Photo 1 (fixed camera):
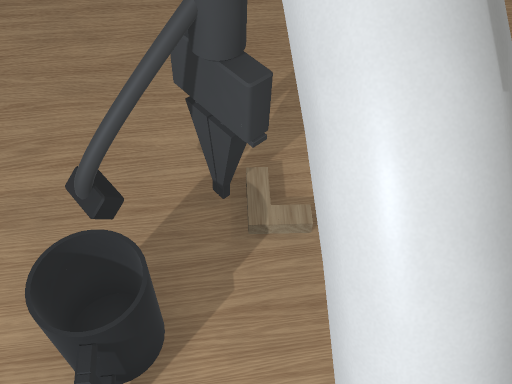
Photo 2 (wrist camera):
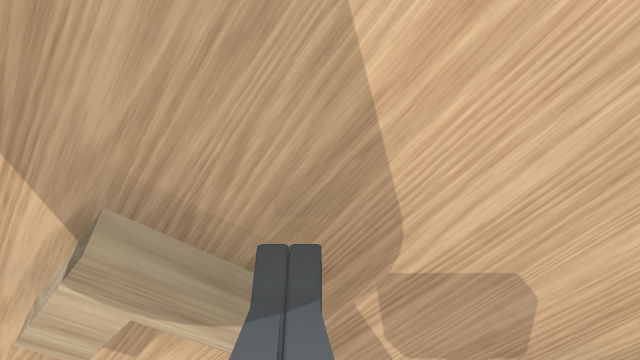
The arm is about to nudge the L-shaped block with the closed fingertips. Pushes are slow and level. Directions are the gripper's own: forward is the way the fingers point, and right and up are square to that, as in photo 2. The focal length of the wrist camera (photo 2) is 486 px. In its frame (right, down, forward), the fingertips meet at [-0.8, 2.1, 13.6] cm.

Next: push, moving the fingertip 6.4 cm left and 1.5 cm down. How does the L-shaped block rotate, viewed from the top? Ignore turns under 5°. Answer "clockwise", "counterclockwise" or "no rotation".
counterclockwise

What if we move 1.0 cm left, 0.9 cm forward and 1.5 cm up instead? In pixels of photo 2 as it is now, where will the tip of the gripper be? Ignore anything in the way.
[252, 194]

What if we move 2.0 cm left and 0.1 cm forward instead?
[220, 251]
